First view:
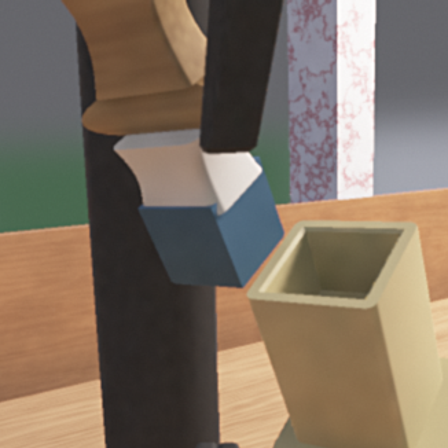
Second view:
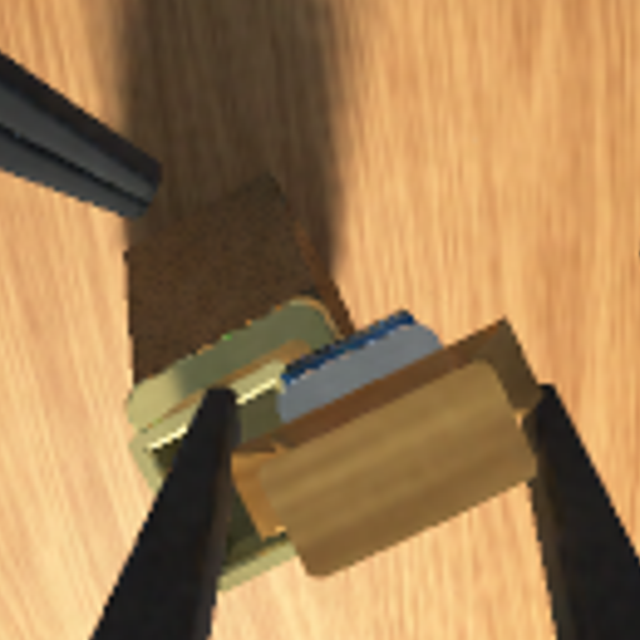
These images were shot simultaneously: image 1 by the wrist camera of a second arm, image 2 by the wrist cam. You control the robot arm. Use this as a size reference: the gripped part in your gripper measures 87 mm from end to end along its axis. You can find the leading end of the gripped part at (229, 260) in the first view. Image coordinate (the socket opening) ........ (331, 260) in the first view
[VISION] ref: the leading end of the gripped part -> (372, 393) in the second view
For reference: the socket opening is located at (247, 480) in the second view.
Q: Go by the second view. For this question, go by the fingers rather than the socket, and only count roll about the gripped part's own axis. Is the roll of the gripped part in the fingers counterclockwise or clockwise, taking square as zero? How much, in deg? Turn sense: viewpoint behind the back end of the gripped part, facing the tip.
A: Counterclockwise, 25.0°
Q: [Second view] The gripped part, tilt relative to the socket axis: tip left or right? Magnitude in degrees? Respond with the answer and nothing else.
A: Left, 2.6°
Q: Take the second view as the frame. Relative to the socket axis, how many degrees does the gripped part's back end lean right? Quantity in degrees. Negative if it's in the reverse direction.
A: 2.6
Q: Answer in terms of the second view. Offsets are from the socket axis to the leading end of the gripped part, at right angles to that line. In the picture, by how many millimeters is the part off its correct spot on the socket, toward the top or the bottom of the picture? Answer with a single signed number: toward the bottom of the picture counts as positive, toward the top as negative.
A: -18 mm
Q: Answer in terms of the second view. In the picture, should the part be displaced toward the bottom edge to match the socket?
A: Yes
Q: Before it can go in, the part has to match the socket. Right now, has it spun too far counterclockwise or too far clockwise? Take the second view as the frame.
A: clockwise
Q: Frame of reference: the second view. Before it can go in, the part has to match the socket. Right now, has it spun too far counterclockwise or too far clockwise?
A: clockwise
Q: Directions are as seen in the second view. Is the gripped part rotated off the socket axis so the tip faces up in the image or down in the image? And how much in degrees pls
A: Down, 1.0°
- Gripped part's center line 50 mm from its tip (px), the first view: (167, 104)
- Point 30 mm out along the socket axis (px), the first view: (307, 164)
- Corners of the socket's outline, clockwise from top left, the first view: (304, 228), (400, 230), (363, 297), (263, 289)
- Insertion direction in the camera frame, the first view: [0.31, 0.75, 0.59]
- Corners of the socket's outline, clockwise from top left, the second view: (151, 450), (274, 384), (344, 509), (220, 572)
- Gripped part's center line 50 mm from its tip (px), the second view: (384, 429)
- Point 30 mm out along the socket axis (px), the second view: (227, 514)
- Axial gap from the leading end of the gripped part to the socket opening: 1 mm
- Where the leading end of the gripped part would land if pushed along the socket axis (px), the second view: (372, 393)
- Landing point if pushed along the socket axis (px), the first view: (230, 262)
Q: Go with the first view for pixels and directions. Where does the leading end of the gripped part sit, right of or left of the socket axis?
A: Left
